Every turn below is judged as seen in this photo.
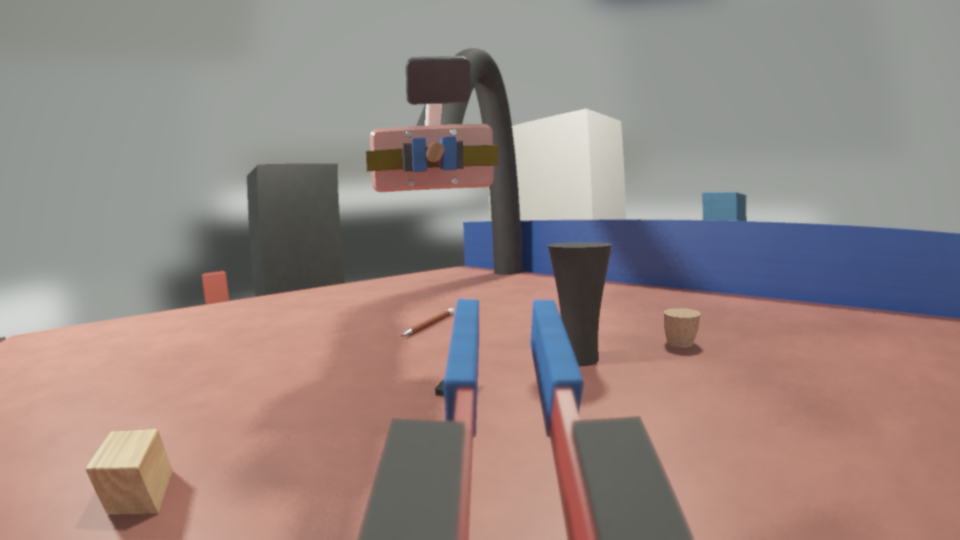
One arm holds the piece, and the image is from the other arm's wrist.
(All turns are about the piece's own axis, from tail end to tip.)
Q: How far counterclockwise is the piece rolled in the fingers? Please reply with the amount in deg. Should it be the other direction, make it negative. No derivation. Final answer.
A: -25.4
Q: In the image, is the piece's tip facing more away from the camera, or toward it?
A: toward
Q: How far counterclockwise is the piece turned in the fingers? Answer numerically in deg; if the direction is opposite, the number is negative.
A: -25.4
